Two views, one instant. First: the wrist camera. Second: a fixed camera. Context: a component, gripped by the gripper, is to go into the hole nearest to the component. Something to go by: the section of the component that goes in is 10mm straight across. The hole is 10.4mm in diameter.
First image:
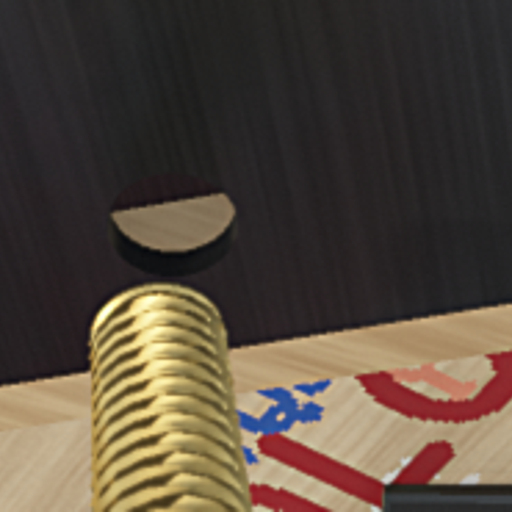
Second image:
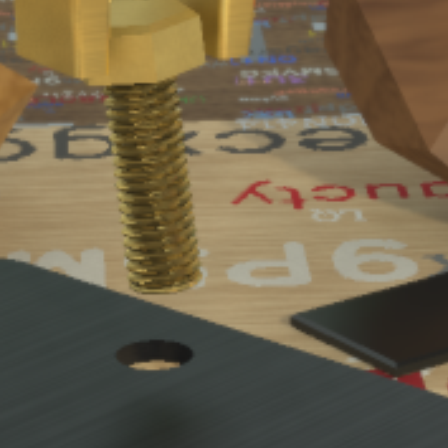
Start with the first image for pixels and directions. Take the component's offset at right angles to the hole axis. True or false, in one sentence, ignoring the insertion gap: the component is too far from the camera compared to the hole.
True, it is too far from the camera.
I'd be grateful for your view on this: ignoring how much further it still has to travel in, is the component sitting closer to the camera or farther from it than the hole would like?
farther
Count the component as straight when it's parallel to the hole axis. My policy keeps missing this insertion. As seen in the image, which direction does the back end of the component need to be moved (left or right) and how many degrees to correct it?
Left, 4 degrees
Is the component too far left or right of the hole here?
left
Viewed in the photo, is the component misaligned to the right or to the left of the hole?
Left
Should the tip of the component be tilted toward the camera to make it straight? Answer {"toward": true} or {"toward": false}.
{"toward": true}
